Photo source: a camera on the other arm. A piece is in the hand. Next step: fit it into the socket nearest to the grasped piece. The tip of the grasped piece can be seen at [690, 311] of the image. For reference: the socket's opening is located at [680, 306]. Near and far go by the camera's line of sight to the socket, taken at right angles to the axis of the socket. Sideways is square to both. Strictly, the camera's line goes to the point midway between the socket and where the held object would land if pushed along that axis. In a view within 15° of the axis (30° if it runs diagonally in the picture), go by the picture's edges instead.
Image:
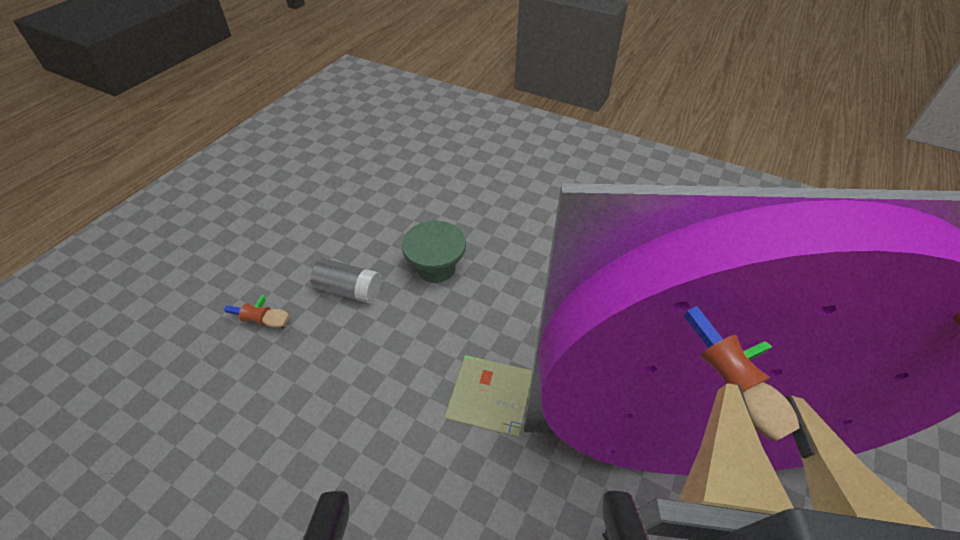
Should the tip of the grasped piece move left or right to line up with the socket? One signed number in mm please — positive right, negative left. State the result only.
-3

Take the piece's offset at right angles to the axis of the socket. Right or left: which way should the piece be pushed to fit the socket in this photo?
It should be pushed to the left.

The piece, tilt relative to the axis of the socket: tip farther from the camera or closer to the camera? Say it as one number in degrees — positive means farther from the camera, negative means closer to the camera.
-20

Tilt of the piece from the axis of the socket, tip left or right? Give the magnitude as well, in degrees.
20° left

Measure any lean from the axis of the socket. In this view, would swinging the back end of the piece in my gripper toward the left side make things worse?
No

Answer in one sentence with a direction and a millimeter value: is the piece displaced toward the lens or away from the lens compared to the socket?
It is displaced 2 mm toward the lens.

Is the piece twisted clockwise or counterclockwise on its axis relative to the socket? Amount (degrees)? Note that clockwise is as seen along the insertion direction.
5° clockwise
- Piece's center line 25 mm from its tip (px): [735, 368]
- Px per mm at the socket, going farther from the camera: 1.5
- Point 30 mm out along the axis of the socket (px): [700, 375]
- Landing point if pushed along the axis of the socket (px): [688, 301]
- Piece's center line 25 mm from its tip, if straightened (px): [708, 369]
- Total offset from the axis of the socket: 3 mm
